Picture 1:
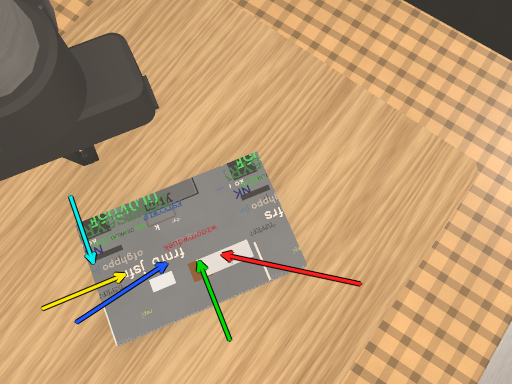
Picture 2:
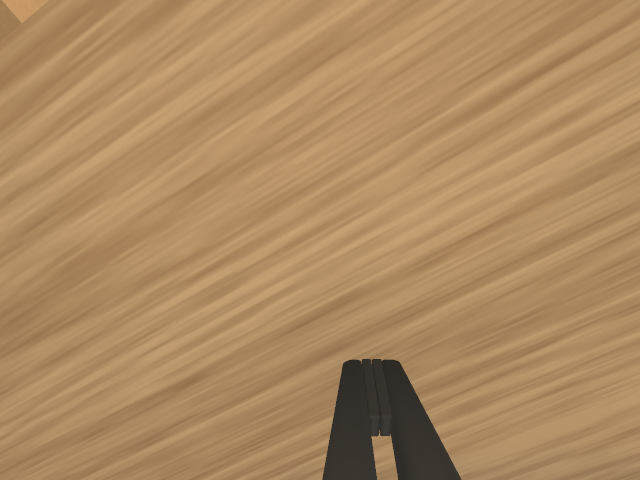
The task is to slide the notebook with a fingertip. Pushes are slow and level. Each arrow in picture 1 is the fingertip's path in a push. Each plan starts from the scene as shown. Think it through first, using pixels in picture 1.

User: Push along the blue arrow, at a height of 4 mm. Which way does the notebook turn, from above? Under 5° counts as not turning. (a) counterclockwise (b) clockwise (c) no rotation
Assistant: Center of mass: [190, 245]
Path: [76, 322] to [165, 263]
Looking along the push, its line passes 1 mm right of the center of mass.
That leaves almost no lever to turn it.
Answer: c

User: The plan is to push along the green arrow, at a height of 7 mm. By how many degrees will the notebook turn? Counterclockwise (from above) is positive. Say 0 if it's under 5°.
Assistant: Center of mass: [190, 245]
Path: [229, 339] to [199, 262]
Looking along the push, its line passes 1 mm right of the center of mass.
That leaves almost no lever to turn it.
Answer: 0

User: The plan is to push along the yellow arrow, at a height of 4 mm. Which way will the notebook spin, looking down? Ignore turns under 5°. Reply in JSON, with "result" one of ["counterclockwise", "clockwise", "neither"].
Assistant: Center of mass: [190, 245]
Path: [43, 308] to [124, 274]
Looking along the push, its line passes 1 mm right of the center of mass.
That leaves almost no lever to turn it.
Answer: {"result": "neither"}
